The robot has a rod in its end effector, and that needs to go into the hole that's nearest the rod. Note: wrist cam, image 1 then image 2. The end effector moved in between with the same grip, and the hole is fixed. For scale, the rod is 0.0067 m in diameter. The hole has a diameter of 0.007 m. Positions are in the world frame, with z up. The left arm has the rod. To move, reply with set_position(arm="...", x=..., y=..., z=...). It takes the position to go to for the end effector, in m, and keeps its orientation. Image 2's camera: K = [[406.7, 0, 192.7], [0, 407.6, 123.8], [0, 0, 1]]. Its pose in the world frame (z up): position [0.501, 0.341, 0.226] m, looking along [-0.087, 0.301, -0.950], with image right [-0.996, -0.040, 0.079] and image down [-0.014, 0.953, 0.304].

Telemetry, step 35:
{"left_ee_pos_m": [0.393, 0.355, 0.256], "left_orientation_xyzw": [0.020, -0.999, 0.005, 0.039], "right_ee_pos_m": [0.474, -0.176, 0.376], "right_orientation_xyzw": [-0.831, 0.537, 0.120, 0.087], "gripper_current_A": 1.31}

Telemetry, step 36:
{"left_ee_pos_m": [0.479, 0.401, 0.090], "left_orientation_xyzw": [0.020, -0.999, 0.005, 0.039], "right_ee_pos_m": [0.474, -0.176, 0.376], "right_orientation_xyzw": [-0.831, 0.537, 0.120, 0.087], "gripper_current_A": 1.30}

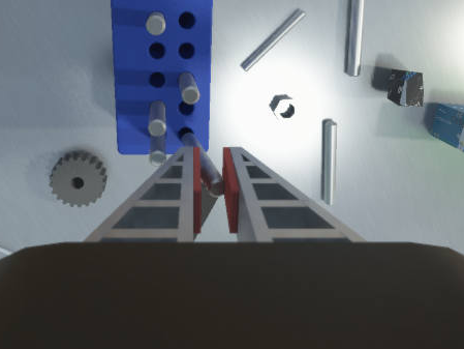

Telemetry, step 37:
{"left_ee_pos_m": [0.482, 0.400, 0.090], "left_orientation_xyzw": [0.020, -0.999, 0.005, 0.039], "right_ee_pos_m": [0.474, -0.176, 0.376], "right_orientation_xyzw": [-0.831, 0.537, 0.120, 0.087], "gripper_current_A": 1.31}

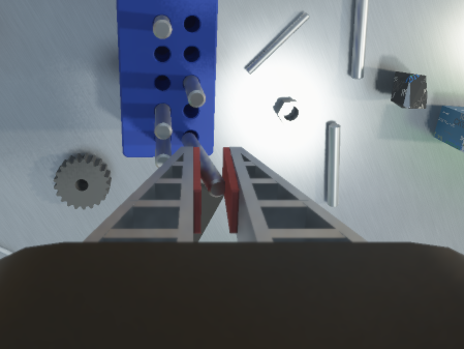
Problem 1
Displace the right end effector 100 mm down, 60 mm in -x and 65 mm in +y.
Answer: set_position(arm="right", x=0.414, y=-0.111, z=0.276)

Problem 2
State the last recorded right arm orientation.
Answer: [-0.831, 0.537, 0.120, 0.087]
